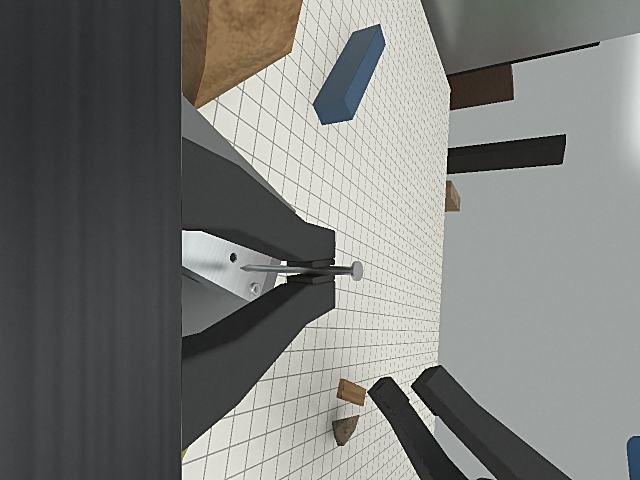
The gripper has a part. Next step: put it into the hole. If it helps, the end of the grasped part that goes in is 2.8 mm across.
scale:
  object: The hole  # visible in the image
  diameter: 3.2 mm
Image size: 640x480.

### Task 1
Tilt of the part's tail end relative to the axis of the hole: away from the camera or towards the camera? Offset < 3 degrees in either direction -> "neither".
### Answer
Towards
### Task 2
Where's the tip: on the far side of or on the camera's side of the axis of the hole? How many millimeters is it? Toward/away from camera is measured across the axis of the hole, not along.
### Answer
Far side, 0.5 mm
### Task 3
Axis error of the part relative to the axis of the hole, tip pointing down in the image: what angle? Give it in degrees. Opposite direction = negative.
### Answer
+1.2
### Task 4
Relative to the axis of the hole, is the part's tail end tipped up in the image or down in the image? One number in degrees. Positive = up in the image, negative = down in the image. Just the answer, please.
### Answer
+1.2
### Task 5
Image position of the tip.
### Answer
[240, 268]
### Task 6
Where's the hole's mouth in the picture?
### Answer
[233, 257]
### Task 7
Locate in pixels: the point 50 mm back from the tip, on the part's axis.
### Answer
[353, 270]
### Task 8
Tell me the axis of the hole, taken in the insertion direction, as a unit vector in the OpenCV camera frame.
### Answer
[-0.86, 0.00, 0.50]
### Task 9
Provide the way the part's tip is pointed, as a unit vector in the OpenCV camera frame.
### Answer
[-0.82, 0.03, 0.58]
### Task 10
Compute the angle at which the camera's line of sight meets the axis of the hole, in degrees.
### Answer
46.7 degrees
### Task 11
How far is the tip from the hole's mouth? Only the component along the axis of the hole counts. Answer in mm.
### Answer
3.3 mm
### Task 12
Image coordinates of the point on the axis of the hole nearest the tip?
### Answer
[240, 257]
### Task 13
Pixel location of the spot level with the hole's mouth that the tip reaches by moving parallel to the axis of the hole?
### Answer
[234, 267]
